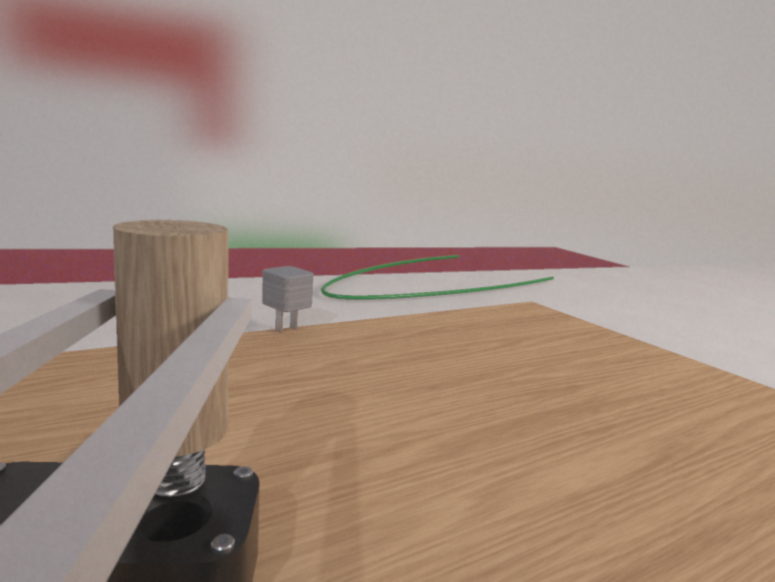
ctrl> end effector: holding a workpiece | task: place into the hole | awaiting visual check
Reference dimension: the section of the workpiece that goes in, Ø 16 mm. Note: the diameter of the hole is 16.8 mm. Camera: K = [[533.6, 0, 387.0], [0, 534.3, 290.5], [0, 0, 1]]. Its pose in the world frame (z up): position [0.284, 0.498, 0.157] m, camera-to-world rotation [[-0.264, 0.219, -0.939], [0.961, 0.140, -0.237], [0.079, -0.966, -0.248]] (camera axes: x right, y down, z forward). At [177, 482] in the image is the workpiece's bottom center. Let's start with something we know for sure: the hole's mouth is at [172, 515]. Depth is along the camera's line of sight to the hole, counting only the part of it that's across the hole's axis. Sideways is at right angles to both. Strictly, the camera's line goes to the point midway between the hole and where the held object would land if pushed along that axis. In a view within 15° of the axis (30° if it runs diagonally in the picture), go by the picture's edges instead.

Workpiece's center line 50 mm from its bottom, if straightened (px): [173, 319]
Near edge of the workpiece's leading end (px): [177, 497]
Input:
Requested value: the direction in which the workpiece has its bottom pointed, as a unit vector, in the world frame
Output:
[0.00, 0.00, -1.00]
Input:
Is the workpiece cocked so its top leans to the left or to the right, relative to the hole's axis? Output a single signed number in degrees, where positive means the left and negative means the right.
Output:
0
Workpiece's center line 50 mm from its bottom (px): [174, 319]
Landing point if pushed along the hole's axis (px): [177, 484]
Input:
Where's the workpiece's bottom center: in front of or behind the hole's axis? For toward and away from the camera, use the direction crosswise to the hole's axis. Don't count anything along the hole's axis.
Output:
Behind
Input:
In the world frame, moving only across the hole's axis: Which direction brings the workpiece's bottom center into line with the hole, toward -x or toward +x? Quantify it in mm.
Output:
+x, 12 mm
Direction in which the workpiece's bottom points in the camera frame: [-0.08, 0.97, 0.25]
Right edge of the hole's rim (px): [205, 509]
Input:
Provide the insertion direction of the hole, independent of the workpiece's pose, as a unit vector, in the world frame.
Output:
[0.00, 0.00, -1.00]
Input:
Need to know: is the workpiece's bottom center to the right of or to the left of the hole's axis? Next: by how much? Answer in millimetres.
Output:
Right, 1 mm
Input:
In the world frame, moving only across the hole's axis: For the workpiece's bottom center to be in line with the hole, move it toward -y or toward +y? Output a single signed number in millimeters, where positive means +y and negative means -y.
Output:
+7
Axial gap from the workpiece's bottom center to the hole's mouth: 1 mm
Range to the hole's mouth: 16.7 cm
